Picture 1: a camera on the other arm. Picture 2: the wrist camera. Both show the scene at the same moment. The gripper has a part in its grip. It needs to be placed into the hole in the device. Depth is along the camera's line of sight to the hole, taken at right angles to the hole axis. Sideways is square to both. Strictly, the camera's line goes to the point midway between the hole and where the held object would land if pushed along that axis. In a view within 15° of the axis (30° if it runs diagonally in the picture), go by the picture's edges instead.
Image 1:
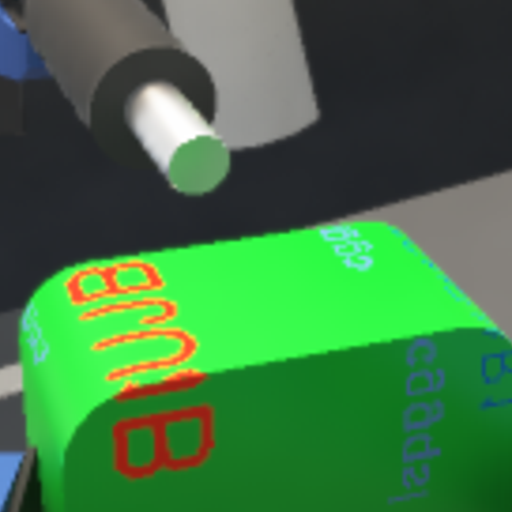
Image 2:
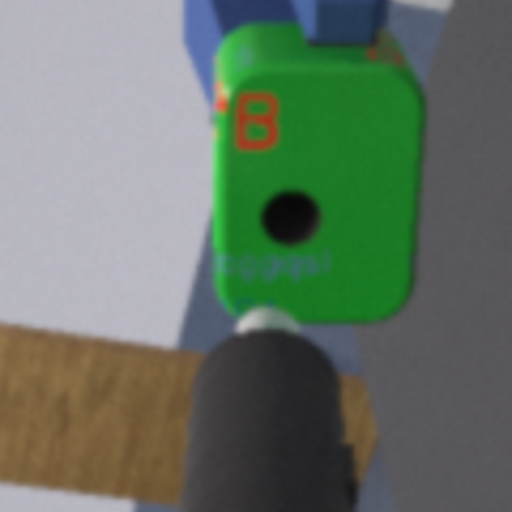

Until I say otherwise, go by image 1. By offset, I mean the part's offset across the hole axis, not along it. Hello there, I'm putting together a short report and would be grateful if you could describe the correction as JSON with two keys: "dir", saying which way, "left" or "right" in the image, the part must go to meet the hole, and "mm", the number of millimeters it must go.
{"dir": "left", "mm": 3.8}

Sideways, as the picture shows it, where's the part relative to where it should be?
Too far right

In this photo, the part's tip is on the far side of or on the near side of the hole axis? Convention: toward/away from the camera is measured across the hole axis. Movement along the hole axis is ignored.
Near side

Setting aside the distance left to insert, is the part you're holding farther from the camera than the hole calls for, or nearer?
Nearer

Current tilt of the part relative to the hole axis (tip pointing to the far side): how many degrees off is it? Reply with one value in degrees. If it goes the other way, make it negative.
4

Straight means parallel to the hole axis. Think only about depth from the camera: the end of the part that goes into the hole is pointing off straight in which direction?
Away from the camera

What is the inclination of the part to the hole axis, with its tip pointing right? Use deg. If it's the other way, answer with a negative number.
1
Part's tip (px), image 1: (199, 165)
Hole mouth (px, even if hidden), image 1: (252, 331)
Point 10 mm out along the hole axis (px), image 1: (212, 268)
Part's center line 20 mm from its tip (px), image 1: (131, 80)
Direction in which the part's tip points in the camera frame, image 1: [0.38, 0.39, -0.84]
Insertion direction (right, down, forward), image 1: [0.32, 0.35, -0.88]
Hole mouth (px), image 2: (291, 218)
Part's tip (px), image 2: (267, 336)
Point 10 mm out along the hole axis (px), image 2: (297, 257)
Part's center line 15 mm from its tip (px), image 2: (266, 409)
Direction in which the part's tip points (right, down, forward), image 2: [0.01, -0.37, 0.93]
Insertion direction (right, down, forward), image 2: [-0.04, -0.42, 0.91]
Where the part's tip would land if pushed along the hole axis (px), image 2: (257, 240)
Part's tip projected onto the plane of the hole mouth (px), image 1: (286, 283)

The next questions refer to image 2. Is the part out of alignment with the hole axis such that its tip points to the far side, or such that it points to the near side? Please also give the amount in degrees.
4° to the far side
